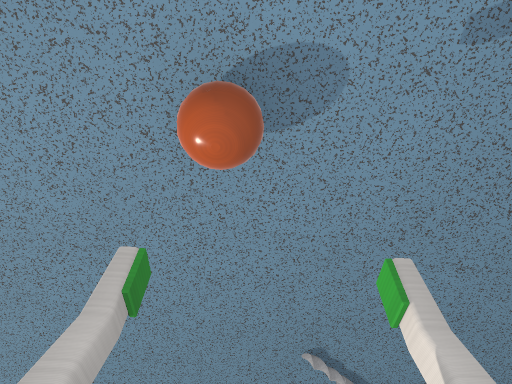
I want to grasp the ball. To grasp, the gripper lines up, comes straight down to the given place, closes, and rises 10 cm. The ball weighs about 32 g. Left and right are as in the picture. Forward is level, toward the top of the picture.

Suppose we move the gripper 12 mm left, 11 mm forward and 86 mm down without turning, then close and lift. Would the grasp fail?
No.

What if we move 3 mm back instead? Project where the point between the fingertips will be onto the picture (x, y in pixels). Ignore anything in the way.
(264, 271)

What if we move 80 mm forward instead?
(270, 11)

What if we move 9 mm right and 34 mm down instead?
(285, 207)
